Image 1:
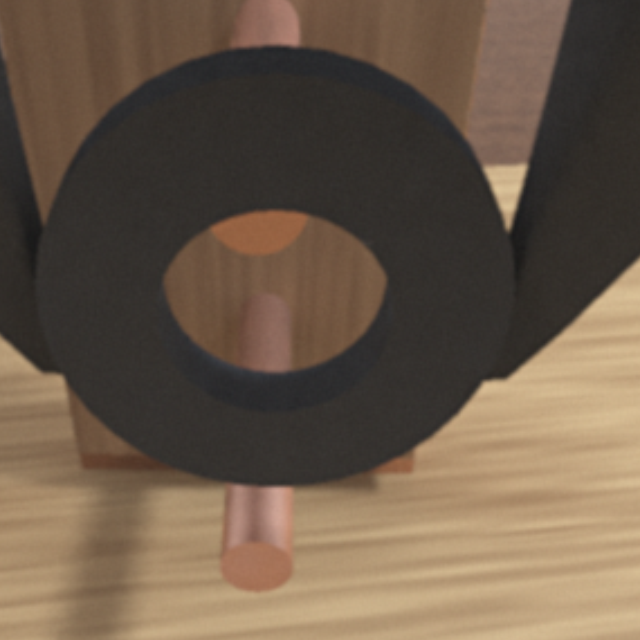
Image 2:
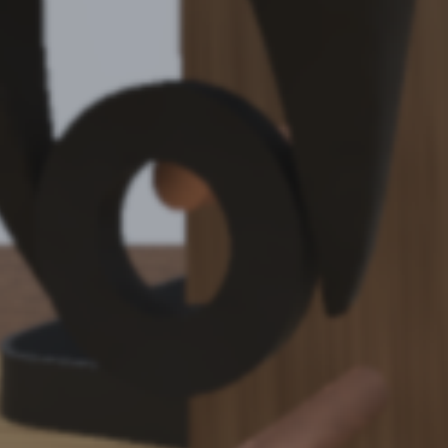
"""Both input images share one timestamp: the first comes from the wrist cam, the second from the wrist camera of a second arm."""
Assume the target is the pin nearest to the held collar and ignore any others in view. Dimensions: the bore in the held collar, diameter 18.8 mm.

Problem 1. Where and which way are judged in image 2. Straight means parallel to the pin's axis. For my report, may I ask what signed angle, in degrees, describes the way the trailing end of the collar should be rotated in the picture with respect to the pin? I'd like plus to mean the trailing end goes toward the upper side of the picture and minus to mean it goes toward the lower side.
+4°

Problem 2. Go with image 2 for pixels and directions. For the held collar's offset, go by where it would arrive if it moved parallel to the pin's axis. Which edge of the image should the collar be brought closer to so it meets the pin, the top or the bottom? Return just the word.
top

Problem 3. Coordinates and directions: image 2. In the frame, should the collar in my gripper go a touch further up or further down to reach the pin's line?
up

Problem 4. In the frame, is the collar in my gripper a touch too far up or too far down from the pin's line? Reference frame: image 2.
down
